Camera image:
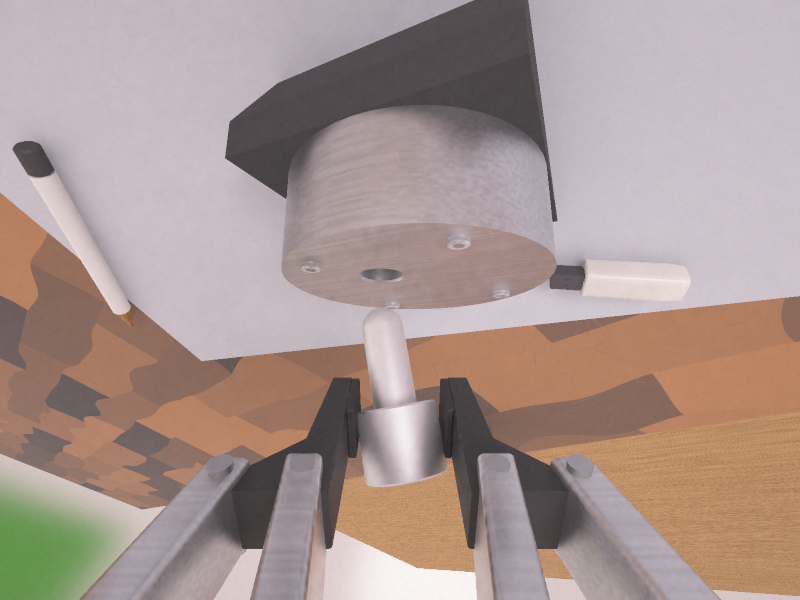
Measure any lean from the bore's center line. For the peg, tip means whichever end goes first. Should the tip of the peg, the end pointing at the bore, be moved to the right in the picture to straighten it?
Yes
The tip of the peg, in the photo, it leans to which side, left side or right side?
left
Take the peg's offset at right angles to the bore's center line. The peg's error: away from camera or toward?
Toward the camera.
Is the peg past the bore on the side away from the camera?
No
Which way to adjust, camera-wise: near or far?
Far.
